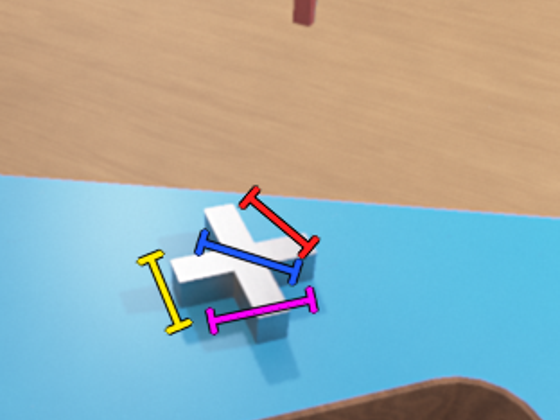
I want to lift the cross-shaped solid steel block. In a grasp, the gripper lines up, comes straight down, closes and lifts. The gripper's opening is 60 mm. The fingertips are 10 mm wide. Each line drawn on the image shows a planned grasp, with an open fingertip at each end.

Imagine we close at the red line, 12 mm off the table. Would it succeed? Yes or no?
No
